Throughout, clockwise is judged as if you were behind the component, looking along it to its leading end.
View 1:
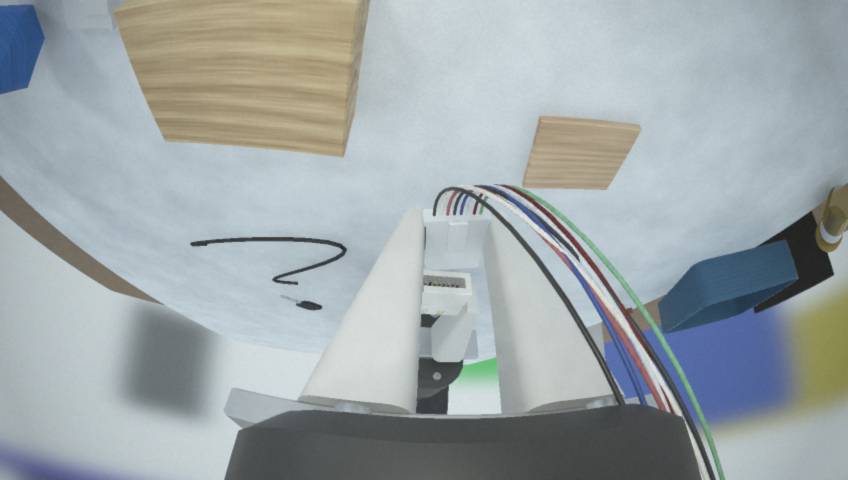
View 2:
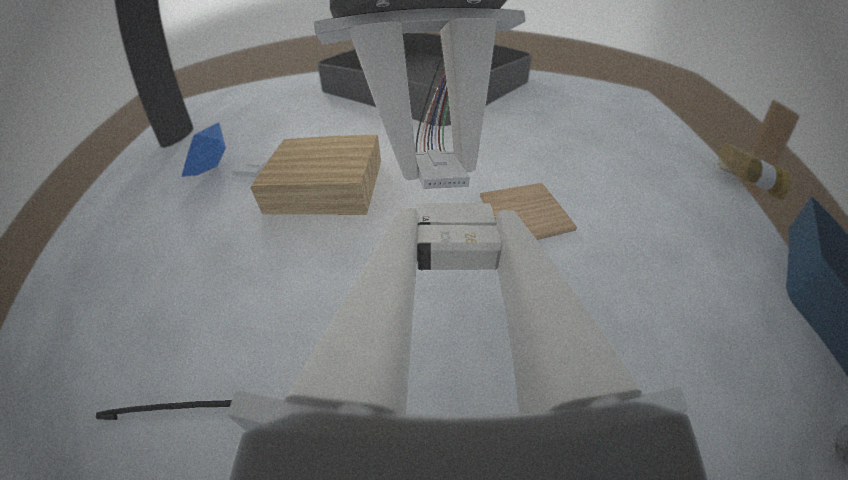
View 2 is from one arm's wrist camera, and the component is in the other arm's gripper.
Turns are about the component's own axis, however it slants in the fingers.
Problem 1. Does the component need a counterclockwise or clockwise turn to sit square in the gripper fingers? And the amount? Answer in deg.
Clockwise, 5°
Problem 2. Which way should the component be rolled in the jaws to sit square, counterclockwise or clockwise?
Clockwise
